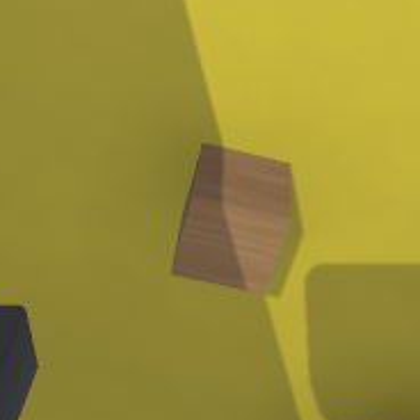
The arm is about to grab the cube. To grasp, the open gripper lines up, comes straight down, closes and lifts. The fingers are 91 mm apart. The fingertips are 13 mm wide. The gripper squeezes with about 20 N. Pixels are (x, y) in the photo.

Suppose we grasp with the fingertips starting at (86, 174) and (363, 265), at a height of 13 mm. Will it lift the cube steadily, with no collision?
Yes.
